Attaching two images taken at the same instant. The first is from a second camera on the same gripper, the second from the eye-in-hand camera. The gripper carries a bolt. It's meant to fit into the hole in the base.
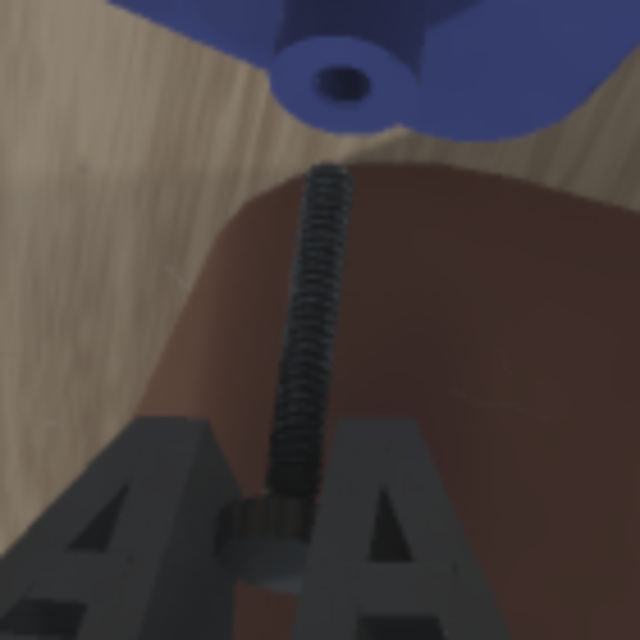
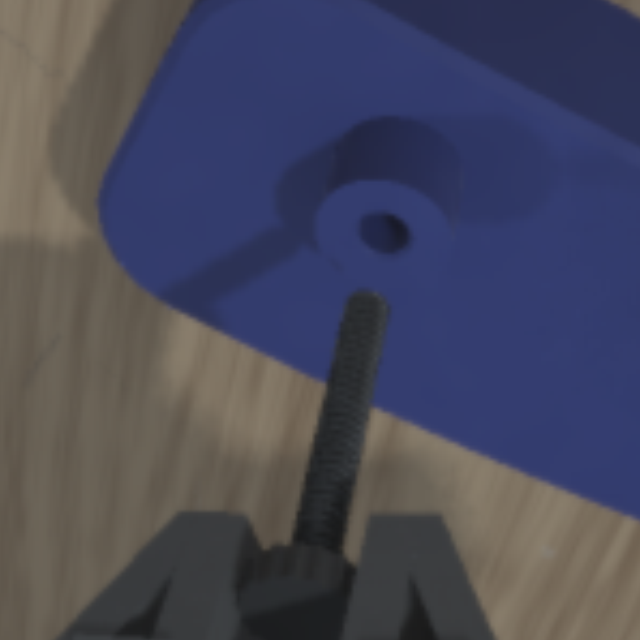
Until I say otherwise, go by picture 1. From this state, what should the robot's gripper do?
It's lined up and straight, so guide it straight in.
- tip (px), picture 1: (330, 176)
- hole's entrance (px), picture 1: (343, 87)
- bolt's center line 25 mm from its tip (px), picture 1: (285, 552)
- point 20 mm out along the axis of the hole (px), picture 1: (308, 356)
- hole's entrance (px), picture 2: (383, 236)
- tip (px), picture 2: (368, 305)
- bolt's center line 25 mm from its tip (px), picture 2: (304, 607)
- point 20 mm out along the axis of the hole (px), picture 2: (337, 444)
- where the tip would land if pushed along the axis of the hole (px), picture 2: (383, 237)
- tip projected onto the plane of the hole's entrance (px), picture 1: (342, 86)
